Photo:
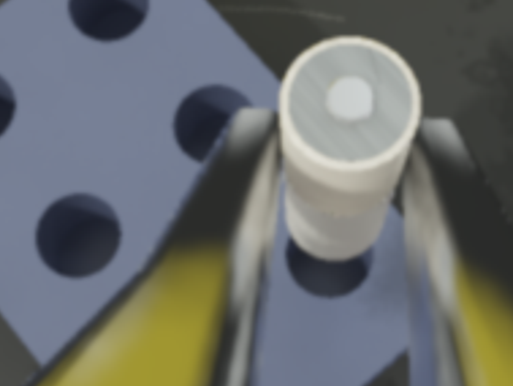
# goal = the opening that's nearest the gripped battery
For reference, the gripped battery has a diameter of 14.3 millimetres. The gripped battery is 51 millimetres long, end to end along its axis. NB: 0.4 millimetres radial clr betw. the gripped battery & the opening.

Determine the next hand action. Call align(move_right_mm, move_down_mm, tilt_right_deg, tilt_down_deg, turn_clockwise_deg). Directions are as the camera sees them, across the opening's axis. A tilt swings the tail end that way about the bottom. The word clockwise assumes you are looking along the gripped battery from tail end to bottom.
align(0.0, 0.3, 0, 0, 0)
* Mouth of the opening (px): (329, 254)
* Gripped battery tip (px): (335, 212)
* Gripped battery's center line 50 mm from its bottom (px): (350, 101)
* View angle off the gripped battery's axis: 13°
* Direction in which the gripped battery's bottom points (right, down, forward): [0.03, 0.27, 0.96]
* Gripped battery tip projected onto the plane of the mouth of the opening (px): (329, 252)
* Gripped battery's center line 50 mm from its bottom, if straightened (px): (350, 100)
